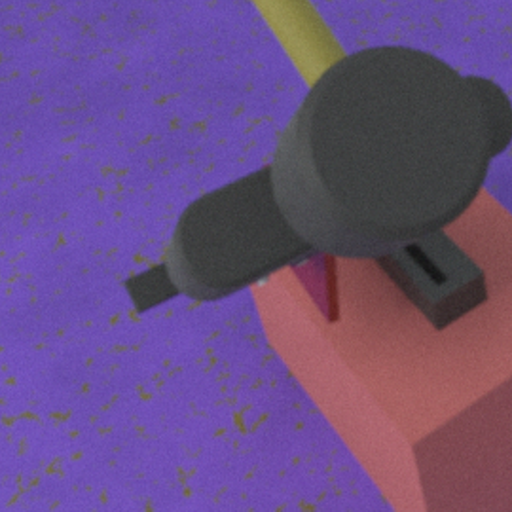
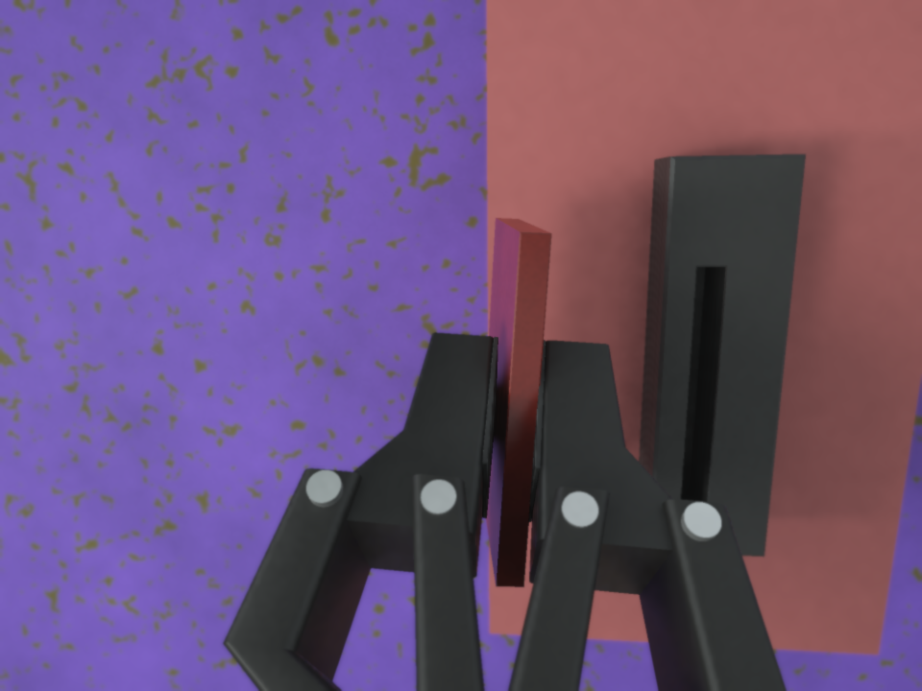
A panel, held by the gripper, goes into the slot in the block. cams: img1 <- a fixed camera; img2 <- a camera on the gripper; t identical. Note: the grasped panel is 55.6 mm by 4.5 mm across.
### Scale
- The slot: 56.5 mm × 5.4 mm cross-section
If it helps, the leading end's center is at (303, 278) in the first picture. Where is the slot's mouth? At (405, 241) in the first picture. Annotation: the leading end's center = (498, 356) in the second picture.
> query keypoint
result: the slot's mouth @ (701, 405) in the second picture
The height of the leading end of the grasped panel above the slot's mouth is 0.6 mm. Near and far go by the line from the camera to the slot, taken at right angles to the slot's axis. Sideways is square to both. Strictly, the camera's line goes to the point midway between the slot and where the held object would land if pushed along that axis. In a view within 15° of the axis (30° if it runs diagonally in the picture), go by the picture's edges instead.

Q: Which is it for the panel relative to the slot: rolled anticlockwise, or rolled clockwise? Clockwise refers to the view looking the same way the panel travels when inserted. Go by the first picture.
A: clockwise
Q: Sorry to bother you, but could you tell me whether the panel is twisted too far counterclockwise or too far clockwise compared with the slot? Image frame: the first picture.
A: Clockwise
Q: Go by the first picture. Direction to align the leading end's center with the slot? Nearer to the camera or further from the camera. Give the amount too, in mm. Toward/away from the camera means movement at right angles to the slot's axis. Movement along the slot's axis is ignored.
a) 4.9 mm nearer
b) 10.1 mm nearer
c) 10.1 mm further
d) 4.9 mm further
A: d
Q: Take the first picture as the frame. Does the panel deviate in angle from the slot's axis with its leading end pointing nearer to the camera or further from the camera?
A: nearer
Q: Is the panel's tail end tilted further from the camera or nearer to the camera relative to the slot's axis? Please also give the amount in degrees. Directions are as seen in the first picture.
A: further, 3 deg
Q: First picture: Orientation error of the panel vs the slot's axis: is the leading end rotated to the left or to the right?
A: left
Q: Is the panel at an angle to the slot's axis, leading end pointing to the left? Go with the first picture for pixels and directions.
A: yes
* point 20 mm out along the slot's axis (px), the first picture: (398, 207)
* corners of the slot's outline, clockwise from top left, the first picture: (363, 207), (374, 201), (449, 278), (437, 285)
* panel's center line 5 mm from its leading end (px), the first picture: (302, 268)
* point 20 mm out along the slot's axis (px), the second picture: (729, 442)
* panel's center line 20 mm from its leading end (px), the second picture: (508, 384)
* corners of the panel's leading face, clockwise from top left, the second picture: (495, 217), (518, 218), (500, 481), (480, 481)
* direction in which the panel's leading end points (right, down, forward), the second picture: [-0.04, -0.24, 0.97]
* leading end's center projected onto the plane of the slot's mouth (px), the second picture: (498, 355)
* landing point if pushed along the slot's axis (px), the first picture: (303, 279)
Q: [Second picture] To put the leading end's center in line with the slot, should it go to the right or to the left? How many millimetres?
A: right, 35.4 mm
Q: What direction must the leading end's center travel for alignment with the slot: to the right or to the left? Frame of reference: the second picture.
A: right
